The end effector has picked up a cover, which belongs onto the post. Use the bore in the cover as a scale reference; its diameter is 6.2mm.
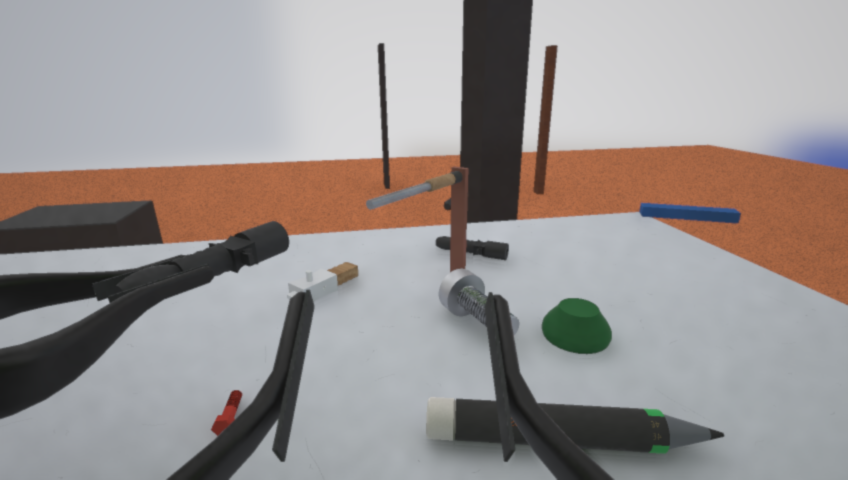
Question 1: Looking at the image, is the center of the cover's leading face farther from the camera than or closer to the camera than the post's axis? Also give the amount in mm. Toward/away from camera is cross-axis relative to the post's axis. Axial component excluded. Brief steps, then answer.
Leading end at [278, 236], post at [369, 204]
Gap along the axis ≈ 67.0 mm
Pushed straight on, it lands at [377, 204]
Its miss has a component of 7.7 px closer to the camera
Scale that way ≈ 1.16 px/mm
Offset = 7.7 / 1.16 = 6.6 mm
So: 6.6 mm closer
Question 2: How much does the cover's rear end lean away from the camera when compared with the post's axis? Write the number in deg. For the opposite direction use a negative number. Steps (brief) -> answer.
If it were straight, the cover would be seen about 60° from end-on
It's seen about 54° from end-on
Its rear end leans 60 - 54 = 6° closer to the camera, so its leading end points farther from the camera
So: -6
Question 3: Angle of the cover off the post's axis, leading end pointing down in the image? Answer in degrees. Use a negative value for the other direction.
-3
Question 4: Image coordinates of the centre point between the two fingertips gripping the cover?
[200, 266]
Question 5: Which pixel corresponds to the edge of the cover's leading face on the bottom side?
[284, 251]
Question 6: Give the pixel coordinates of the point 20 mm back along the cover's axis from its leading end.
[241, 250]
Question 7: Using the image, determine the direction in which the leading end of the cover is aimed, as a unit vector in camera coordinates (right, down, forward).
[0.51, -0.31, 0.80]
